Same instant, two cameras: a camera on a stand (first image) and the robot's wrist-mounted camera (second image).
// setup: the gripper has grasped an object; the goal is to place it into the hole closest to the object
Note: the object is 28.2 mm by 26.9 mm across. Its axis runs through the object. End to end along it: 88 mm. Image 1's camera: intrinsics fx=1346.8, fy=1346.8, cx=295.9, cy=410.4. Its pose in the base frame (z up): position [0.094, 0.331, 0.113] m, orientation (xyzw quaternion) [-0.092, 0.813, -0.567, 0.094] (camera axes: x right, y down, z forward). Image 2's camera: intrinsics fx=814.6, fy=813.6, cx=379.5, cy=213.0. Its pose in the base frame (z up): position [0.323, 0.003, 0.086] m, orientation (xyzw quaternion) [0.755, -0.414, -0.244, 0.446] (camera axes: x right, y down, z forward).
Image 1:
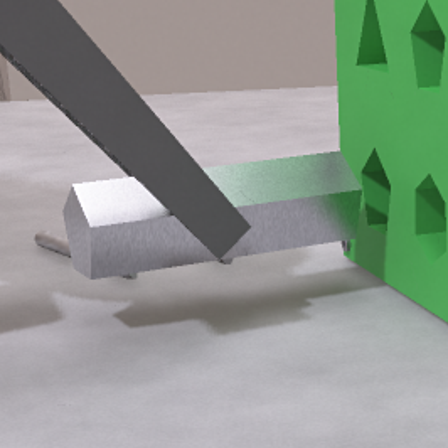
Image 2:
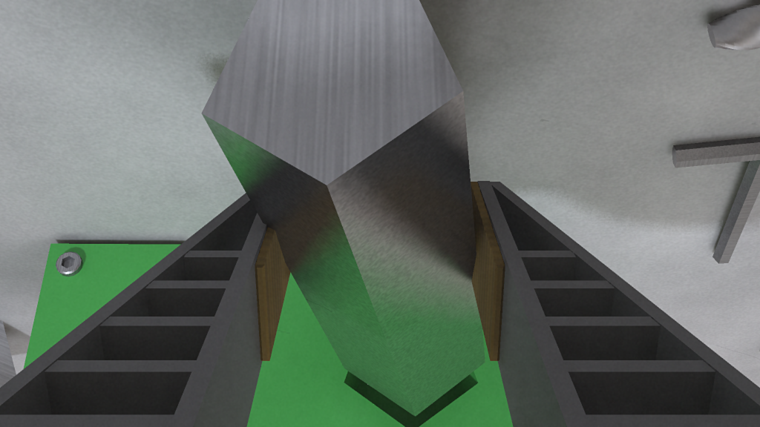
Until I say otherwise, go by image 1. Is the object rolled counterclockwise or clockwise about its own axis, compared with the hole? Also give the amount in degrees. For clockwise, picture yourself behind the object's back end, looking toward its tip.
0°

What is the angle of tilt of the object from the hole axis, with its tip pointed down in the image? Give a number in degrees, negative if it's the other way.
-2

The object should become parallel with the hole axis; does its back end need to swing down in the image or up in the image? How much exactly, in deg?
Up, 2°

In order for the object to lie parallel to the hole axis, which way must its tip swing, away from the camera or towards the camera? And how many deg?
Towards, 9°
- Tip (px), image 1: (342, 197)
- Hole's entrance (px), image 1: (375, 193)
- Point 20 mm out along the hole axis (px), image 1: (317, 199)
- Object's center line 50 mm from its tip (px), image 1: (197, 217)
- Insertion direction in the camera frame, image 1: [0.96, -0.14, 0.26]
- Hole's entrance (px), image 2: (410, 361)
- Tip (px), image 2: (413, 343)
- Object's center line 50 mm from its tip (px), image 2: (379, 229)
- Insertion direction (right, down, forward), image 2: [-0.01, 0.48, 0.88]
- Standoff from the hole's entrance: 11.5 mm
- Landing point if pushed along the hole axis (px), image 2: (410, 362)
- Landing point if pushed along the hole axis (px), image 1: (375, 193)
